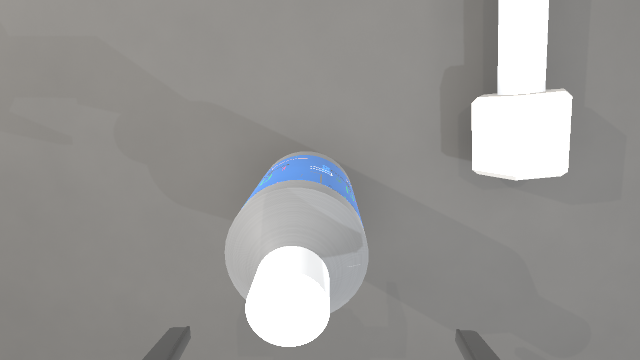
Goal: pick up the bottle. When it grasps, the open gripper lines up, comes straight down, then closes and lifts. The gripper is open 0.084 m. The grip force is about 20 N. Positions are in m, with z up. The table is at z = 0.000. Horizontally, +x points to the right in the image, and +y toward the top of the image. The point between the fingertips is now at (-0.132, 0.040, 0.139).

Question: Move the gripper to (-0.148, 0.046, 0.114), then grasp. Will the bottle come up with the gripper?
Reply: Yes

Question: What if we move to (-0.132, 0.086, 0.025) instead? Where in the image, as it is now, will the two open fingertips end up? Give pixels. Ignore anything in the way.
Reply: (252, 141) and (395, 142)

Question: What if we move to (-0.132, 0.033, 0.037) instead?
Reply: (252, 232) and (394, 234)

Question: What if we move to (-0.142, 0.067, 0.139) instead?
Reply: (151, 254) and (430, 257)
